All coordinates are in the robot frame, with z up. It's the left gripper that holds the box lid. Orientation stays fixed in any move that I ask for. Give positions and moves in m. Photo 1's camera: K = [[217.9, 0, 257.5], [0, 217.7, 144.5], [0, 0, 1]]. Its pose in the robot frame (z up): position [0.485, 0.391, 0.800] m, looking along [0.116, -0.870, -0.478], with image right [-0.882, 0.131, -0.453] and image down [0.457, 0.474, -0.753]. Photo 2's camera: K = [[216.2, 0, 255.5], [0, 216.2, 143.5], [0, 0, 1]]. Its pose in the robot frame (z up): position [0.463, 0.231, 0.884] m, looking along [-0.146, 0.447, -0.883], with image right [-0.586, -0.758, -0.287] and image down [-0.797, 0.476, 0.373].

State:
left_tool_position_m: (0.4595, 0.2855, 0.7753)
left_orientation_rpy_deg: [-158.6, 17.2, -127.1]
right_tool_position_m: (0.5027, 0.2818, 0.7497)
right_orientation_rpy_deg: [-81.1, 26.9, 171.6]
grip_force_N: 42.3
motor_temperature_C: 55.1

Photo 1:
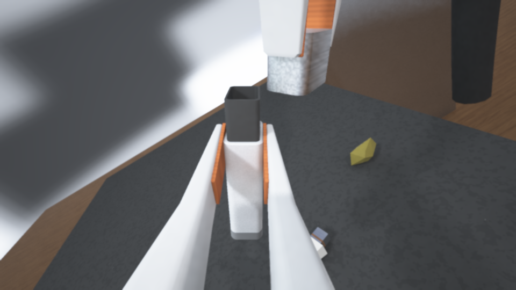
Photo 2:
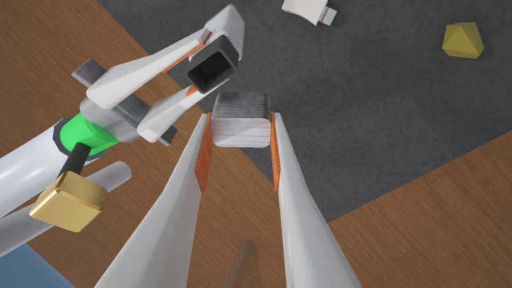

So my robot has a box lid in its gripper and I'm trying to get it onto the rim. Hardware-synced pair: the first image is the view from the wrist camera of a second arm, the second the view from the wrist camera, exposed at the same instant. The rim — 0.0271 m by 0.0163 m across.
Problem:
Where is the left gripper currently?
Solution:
(0.4595, 0.2855, 0.7753)

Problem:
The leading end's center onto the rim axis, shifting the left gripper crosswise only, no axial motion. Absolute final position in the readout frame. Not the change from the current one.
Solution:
(0.4836, 0.2854, 0.7877)

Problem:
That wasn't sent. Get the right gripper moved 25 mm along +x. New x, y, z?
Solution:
(0.5277, 0.2818, 0.7497)

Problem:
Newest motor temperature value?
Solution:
55.1 C
